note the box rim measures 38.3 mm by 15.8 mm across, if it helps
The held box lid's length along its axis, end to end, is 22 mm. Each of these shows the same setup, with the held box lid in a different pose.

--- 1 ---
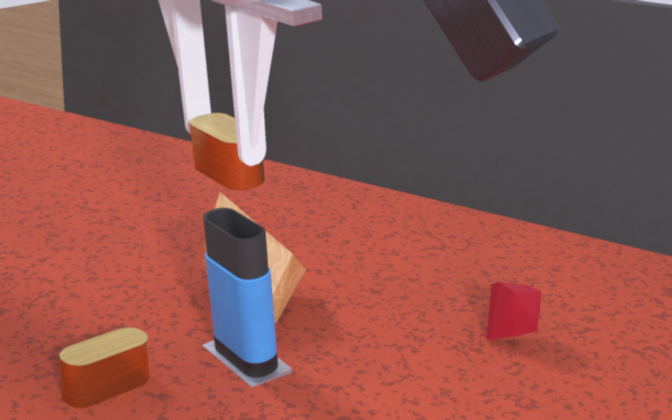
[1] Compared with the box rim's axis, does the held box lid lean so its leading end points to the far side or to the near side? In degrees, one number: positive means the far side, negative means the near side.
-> 0.0
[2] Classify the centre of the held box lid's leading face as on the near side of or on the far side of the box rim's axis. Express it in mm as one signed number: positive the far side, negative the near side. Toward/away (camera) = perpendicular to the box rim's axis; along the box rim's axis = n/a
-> 0.0
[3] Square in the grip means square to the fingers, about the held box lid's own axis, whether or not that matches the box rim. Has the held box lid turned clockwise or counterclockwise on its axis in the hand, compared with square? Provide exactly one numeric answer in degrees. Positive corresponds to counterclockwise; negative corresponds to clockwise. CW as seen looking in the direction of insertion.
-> 0.0
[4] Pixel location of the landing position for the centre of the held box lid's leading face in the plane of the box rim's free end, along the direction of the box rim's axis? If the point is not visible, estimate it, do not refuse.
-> [233, 223]

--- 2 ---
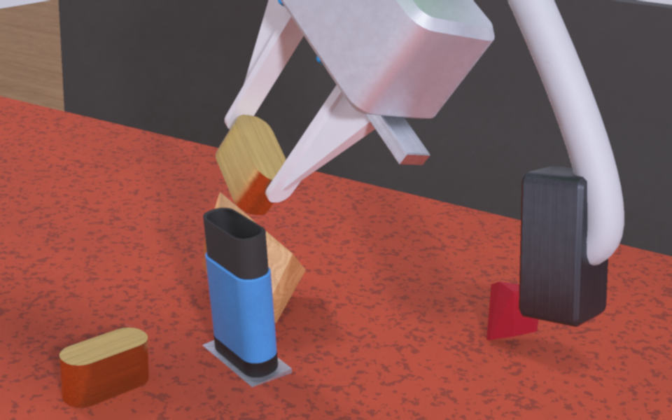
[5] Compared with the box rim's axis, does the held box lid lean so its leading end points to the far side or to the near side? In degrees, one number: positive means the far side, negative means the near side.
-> 18.5
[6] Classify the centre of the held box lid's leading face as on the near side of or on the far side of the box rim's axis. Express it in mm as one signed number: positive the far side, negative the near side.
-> 3.4
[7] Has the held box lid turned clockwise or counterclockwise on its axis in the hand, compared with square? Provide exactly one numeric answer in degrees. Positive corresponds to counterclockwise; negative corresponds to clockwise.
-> -6.7
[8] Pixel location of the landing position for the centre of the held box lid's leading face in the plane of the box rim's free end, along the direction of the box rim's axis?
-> [245, 219]

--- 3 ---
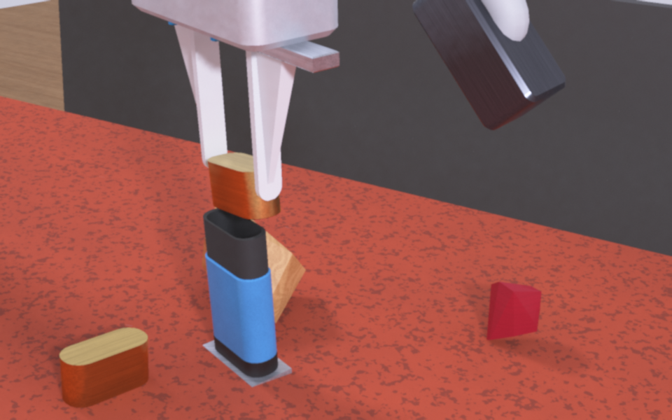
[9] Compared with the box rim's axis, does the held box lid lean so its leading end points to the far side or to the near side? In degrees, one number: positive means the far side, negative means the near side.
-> -8.6
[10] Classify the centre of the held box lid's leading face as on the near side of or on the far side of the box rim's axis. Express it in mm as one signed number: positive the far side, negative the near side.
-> 4.4
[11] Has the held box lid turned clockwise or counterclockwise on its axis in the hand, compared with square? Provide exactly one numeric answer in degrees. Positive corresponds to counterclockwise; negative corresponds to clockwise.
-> -0.2
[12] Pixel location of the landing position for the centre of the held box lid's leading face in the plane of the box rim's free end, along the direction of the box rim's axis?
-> [247, 218]

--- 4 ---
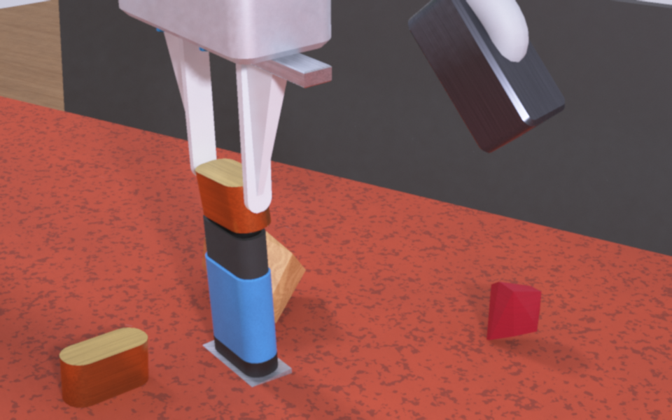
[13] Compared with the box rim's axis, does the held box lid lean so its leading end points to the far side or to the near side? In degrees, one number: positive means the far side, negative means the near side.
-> -3.2
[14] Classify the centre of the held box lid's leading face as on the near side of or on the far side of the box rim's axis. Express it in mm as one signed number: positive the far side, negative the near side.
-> -5.2
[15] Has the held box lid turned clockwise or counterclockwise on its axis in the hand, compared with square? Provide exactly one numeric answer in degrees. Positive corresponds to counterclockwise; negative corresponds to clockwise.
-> -1.4
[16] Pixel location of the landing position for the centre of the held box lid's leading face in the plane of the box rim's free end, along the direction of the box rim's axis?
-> [237, 228]

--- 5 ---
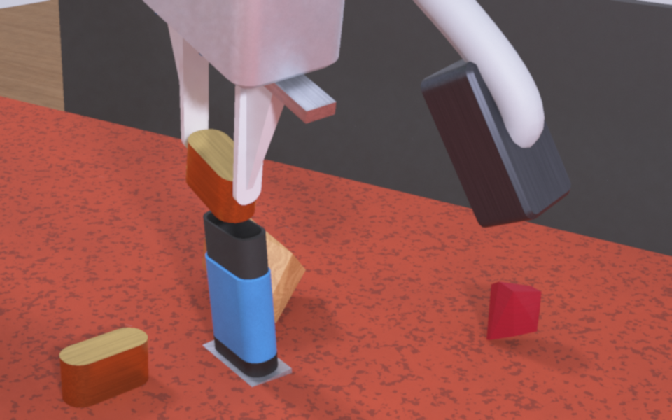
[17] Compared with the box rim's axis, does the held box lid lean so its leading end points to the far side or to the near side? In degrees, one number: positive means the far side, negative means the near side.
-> 12.2
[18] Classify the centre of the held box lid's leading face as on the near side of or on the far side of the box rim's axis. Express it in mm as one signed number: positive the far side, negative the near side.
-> -5.8
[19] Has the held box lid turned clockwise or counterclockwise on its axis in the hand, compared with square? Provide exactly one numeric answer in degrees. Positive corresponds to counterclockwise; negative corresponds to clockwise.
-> -0.5
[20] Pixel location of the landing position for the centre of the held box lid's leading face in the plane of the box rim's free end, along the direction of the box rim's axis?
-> [223, 230]

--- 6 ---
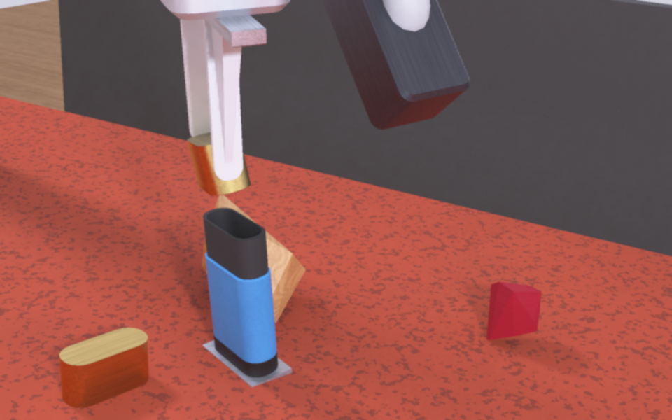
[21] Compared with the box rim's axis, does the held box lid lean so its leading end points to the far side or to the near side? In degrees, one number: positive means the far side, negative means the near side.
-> -13.3
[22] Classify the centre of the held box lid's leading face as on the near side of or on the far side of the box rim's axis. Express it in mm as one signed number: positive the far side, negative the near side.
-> -4.1
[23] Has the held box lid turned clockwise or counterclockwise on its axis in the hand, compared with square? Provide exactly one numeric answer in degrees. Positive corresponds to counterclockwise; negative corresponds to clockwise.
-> 0.7
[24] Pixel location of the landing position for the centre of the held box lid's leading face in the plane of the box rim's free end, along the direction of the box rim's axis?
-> [228, 228]

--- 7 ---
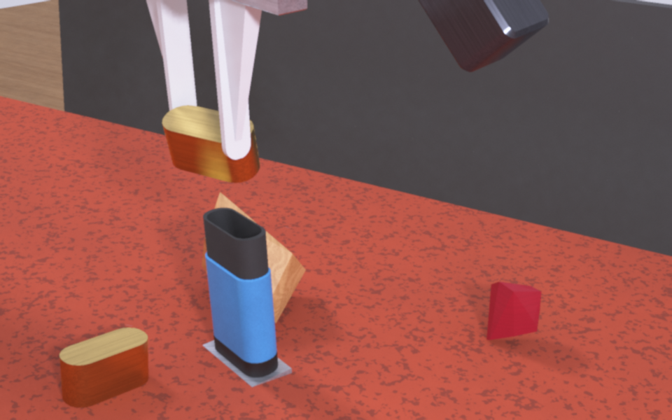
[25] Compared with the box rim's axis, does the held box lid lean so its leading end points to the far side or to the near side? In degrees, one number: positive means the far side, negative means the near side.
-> 16.6
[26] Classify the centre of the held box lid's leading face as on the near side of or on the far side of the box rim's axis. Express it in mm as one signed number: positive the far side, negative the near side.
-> -2.3
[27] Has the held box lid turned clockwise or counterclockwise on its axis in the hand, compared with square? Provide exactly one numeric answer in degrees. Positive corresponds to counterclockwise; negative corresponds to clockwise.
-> 25.6
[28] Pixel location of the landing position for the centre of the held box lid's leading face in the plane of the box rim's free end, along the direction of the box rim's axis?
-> [222, 226]

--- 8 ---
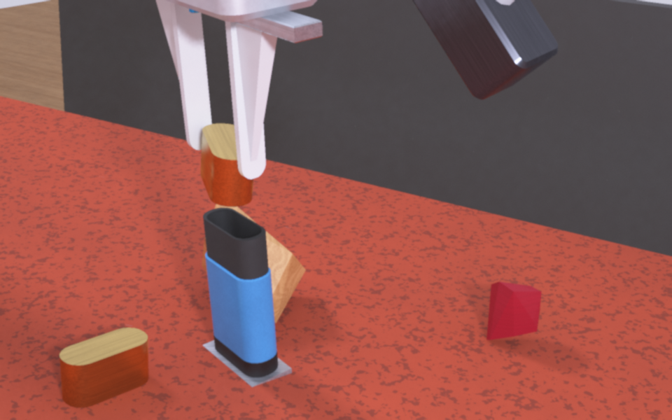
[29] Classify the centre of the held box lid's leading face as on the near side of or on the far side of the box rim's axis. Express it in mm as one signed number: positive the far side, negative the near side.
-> -1.2
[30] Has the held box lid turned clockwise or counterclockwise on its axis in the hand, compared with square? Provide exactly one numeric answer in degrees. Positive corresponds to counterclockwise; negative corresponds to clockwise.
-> -21.1
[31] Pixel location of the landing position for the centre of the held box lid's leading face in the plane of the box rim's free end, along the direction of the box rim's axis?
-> [229, 225]
